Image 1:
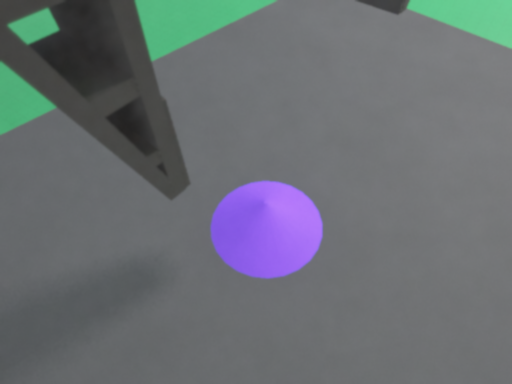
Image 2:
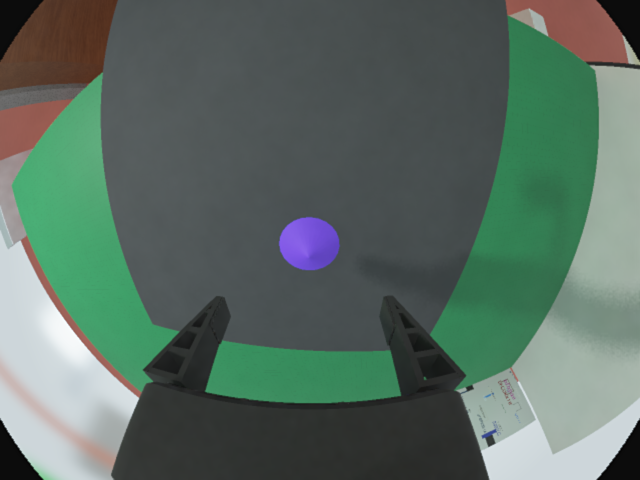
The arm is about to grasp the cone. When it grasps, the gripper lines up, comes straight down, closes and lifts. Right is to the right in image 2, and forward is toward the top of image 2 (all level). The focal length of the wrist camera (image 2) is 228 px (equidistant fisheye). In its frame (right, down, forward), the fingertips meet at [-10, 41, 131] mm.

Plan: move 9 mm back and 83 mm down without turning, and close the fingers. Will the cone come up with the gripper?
No.

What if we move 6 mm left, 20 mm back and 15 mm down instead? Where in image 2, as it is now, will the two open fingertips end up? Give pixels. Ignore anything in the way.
[233, 312] and [364, 312]

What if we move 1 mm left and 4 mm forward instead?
[225, 301] and [380, 301]

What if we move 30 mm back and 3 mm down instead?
[239, 333] and [373, 334]

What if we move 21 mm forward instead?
[219, 279] and [387, 278]
